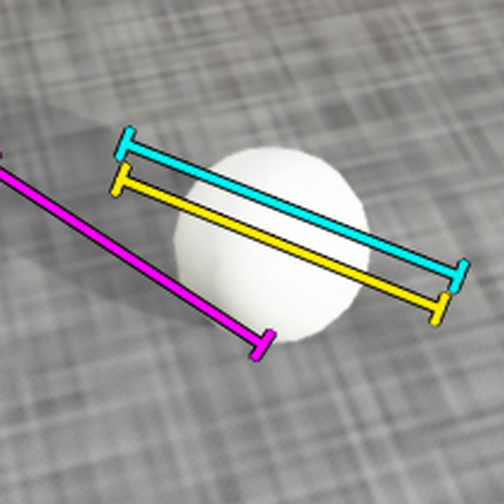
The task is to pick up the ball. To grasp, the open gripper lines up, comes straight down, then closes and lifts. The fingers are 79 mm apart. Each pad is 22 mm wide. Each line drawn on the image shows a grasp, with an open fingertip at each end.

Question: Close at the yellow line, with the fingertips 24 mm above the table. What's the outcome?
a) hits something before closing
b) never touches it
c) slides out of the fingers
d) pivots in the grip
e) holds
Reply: e
